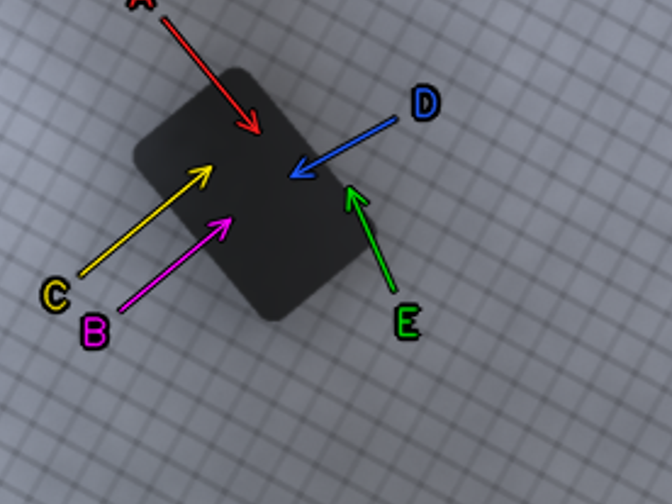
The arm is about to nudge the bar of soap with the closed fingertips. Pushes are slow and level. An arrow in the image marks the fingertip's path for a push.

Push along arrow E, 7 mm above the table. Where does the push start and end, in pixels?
From [393, 290] to [349, 188]

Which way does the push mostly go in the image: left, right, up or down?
up

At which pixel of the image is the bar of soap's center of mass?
[256, 196]

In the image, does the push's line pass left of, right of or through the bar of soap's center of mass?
Right of it

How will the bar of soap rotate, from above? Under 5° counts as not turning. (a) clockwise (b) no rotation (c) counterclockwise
c
